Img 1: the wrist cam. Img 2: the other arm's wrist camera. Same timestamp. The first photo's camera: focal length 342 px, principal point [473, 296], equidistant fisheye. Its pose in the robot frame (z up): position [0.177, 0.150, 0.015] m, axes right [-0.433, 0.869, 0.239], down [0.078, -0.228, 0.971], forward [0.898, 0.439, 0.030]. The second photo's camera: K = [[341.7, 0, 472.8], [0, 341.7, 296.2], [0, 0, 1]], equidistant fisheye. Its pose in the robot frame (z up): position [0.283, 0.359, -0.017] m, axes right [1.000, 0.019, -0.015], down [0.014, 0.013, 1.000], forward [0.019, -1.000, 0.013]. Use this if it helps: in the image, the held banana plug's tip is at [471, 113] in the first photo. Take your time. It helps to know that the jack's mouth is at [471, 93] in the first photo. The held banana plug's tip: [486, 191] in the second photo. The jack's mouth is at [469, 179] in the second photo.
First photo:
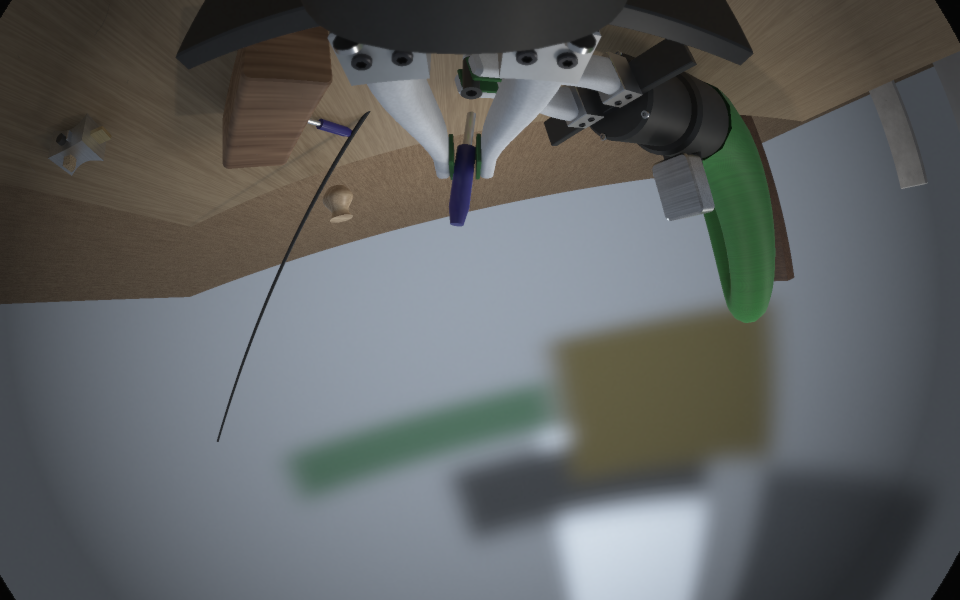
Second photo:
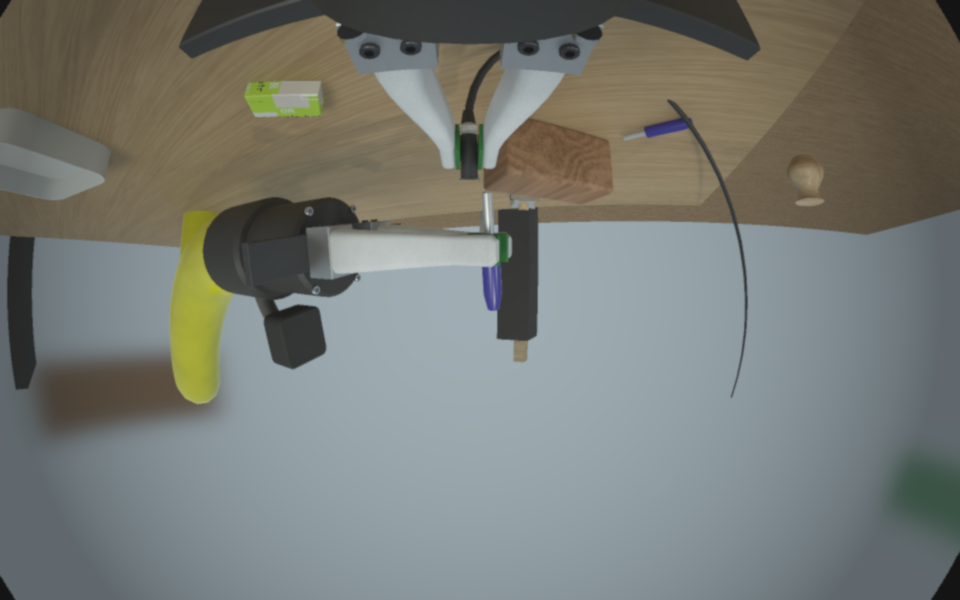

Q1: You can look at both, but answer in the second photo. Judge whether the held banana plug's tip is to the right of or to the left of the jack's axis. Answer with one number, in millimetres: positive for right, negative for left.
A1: 6.9

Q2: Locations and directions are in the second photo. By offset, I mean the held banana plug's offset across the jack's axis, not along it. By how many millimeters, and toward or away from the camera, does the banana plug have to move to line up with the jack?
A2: 3.1 mm away from the camera.

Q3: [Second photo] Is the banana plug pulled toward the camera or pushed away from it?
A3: pulled

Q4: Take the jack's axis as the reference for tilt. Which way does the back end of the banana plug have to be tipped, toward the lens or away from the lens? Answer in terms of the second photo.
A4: Toward the lens

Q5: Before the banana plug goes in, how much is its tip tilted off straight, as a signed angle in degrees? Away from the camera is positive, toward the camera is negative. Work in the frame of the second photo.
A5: -7°

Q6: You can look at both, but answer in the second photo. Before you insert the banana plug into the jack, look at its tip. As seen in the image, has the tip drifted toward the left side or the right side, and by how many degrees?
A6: The left side, 3 degrees
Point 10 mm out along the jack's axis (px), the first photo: [471, 112]
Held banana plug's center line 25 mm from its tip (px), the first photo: [464, 163]
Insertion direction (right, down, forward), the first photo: [-0.01, -1.00, 0.04]
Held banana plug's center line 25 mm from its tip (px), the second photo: [490, 250]
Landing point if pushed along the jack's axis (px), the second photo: [486, 178]
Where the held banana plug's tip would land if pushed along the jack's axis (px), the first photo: [471, 102]

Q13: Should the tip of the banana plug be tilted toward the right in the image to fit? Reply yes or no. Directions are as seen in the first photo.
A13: no

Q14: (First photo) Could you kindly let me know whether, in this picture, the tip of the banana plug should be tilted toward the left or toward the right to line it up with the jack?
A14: The tip should be tilted toward the left.

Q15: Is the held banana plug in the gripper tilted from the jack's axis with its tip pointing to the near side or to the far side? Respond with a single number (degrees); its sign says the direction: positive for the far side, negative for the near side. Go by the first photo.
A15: 0
